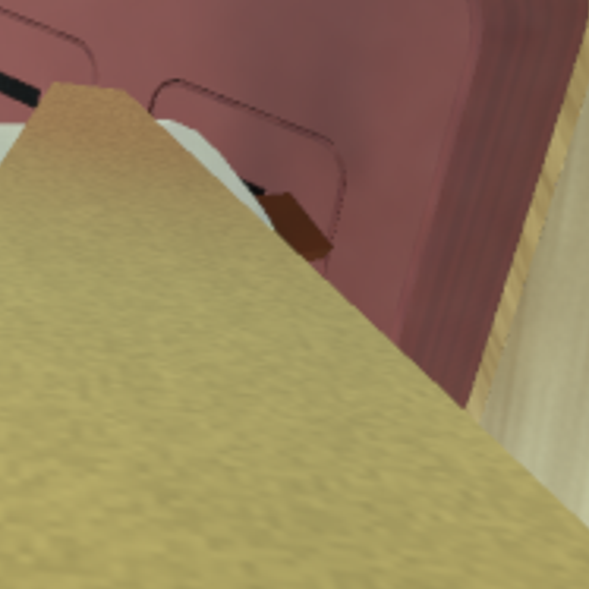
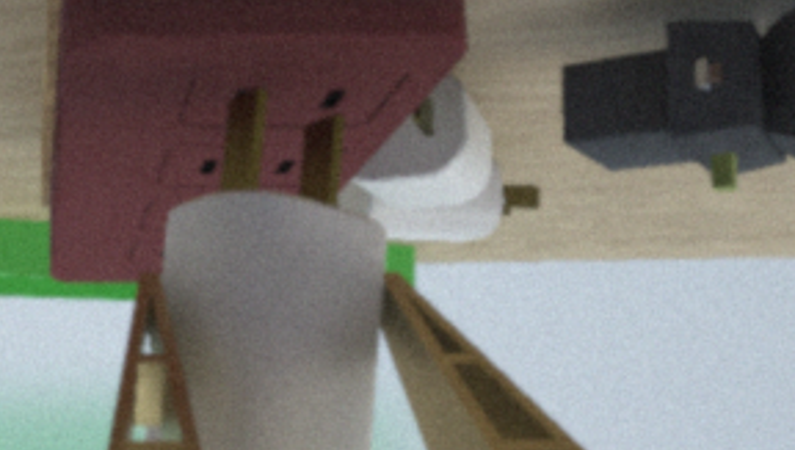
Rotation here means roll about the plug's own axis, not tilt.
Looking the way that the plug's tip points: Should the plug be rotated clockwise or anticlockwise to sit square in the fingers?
Anticlockwise
